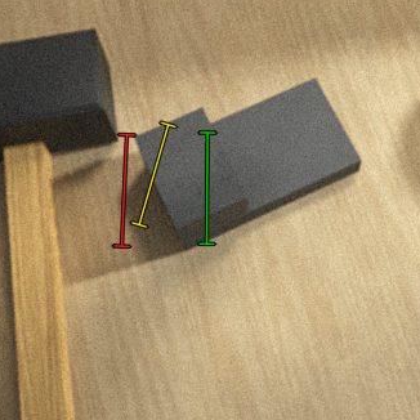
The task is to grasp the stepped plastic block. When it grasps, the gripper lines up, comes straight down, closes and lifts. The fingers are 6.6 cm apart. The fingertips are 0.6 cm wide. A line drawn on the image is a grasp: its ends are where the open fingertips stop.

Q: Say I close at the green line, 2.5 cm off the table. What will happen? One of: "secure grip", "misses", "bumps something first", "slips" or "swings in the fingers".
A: bumps something first
